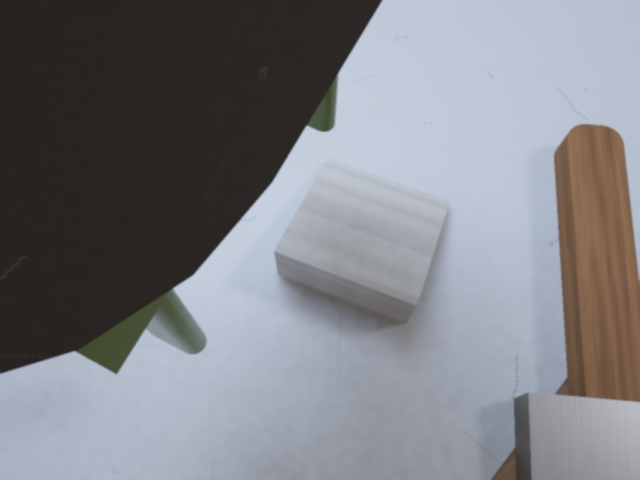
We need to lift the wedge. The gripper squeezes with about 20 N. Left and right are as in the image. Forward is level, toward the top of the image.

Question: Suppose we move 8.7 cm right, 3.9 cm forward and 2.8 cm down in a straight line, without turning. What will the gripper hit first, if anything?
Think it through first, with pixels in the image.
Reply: Path of the gripper's tip: (249, 218) to (543, 142)
Height above the table: 4.5 cm to 1.7 cm
Nothing is in the way.
Answer: Nothing
